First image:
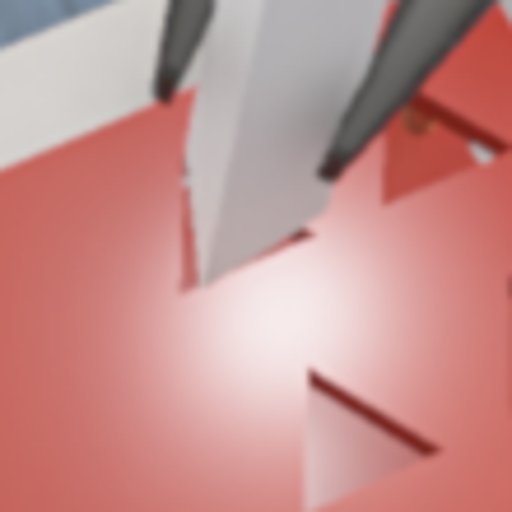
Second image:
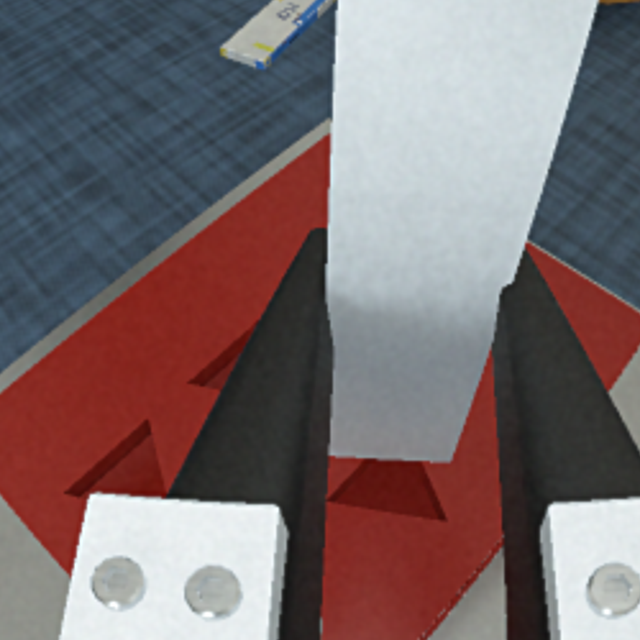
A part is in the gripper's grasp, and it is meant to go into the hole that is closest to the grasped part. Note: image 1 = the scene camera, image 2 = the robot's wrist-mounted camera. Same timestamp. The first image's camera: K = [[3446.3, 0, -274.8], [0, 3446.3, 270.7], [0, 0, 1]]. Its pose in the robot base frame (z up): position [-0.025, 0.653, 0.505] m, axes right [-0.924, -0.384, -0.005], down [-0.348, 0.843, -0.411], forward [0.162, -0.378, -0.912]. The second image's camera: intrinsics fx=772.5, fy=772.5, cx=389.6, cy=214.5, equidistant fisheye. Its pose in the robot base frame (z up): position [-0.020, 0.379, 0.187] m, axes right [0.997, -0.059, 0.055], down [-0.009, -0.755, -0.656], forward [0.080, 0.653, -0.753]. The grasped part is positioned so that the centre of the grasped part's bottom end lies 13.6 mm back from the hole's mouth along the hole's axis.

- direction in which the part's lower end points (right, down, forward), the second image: [-0.08, 0.68, 0.73]

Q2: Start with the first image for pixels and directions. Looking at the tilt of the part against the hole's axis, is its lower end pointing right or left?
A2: right

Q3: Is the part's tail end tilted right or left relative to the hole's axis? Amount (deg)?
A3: 2° left
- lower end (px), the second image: (387, 426)
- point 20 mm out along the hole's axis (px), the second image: (399, 435)
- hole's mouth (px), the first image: (227, 228)
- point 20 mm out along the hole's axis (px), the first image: (245, 167)
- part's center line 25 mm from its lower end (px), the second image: (401, 348)

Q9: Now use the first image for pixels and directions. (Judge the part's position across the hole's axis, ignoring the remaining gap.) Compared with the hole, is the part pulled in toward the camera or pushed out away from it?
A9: Pulled in

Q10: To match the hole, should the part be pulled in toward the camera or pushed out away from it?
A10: Pushed out
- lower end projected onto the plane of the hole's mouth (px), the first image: (225, 258)

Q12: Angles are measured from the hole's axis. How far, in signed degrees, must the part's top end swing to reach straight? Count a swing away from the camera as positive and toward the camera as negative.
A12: +2°
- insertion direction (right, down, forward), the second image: [-0.05, 0.66, 0.75]
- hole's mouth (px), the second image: (392, 479)
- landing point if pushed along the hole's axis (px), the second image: (383, 457)
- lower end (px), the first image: (238, 218)

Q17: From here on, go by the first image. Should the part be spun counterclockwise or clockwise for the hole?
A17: Clockwise

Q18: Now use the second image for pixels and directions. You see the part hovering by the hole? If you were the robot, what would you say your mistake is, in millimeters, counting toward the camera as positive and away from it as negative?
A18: -4 mm

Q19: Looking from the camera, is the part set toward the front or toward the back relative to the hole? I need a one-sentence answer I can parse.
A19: It is set toward the back.
